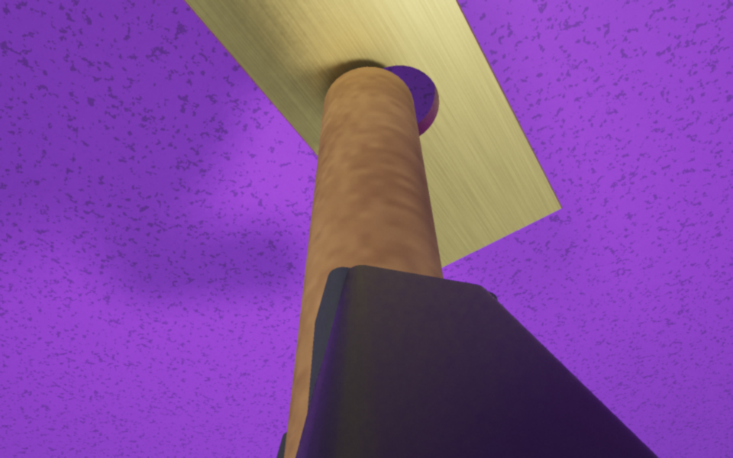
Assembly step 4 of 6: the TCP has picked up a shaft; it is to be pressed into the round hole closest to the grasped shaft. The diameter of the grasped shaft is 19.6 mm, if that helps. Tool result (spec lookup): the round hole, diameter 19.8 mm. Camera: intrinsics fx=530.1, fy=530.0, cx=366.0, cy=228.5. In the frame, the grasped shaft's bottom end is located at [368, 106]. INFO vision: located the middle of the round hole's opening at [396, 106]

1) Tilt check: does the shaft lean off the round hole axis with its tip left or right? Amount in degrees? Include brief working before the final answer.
Tip at [368, 106]
30 mm back along its center line: [370, 185]
If it were straight, that would be at [384, 186]
The difference has a component of 12.6 px left
At about 5.66 px/mm, that's 12.6 / 5.66 = 2.2 mm
Its tail end leans asin(2.2 / 30) = 4° that way, so its tip points right
Answer: 4° right

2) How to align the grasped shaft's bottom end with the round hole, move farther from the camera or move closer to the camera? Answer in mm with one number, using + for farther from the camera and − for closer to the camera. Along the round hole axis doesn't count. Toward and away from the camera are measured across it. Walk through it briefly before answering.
Tip at [368, 106], round hole at [396, 106]
Gap along the axis ≈ 3.3 mm
Pushed straight in, it lands at [367, 99]
Its miss has a component of 14.7 px closer to the camera
Scale that way ≈ 4.0 px/mm
Offset = 14.7 / 4.0 = 3.7 mm
Answer: 3.7

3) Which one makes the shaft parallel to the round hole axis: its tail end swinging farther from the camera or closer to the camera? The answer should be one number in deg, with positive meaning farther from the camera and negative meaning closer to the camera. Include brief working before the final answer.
Tip at [368, 106]
30 mm back along its center line: [370, 185]
If it were straight, that would be at [384, 186]
The difference has a component of 3.9 px closer to the camera
At about 4.58 px/mm, that's 3.9 / 4.58 = 0.9 mm
Its tail end leans asin(0.9 / 30) = 2° that way, so its tip points farther from the camera
Answer: 2

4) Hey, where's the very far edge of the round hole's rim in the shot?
[404, 143]

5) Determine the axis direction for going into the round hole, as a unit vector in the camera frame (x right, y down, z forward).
[-0.09, -0.65, 0.76]

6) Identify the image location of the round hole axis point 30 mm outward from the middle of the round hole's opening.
[417, 183]

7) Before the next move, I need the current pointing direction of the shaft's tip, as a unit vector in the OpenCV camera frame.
[-0.01, -0.64, 0.77]

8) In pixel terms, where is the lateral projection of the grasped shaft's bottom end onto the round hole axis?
[398, 113]
